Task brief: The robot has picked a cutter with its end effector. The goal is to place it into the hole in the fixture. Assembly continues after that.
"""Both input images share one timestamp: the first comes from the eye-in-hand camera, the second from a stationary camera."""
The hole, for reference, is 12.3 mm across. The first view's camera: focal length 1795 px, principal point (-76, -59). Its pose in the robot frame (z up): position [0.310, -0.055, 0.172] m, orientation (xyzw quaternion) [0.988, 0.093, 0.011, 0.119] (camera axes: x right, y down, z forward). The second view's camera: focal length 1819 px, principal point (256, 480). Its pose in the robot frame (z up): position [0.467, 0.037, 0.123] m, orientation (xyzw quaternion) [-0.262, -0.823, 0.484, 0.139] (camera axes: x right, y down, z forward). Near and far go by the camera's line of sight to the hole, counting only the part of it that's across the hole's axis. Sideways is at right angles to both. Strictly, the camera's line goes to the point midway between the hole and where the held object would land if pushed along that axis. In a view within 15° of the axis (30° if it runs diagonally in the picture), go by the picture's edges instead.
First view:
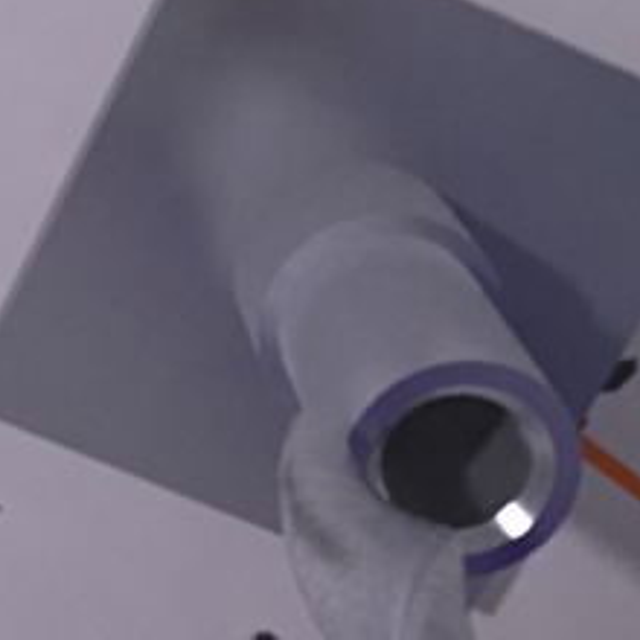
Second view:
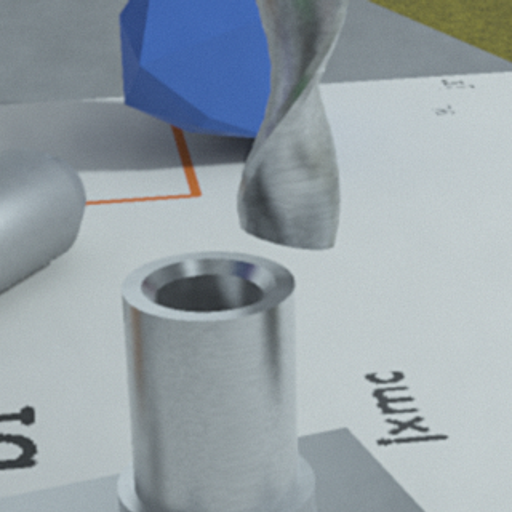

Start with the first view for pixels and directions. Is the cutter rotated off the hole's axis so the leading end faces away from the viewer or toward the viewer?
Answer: Away
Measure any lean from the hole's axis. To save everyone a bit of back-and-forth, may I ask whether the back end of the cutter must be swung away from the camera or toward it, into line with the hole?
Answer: Away
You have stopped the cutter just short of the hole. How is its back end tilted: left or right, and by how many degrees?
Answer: Right, 5°
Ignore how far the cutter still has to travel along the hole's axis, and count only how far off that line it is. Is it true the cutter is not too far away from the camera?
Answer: Yes
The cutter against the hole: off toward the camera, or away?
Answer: toward the camera
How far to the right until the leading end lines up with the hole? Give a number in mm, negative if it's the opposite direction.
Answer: +9.8
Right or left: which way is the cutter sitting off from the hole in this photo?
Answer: left
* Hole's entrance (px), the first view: (461, 471)
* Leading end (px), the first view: (325, 477)
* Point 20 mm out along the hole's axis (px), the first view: (544, 622)
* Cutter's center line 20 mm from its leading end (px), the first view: (400, 601)
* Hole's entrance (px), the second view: (208, 284)
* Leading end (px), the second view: (286, 234)
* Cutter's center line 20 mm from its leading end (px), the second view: (295, 70)
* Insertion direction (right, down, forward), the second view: [0.02, 0.87, 0.49]
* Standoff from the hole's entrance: 2.7 mm
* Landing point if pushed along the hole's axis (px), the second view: (287, 257)
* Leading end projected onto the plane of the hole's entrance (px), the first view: (318, 459)
